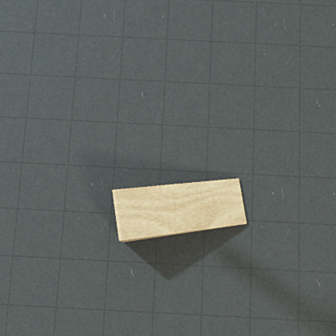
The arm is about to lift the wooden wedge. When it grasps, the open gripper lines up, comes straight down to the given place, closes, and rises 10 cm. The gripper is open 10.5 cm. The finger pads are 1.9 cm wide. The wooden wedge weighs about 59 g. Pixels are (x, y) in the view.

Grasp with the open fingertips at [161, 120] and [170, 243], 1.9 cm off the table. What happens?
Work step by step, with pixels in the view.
Way in: clear.
The fingers overlap it by 1.2 cm from their tips.
Width at the pads: 4.0 cm
Once gripped, the pads press on it head-on.
Weight: about 59 g
Center of mass: [163, 211], 0.3 cm horizontally from the middle of where it's gripped
The pads can hold that.
Answer: It's held firmly, and lifts cleanly.
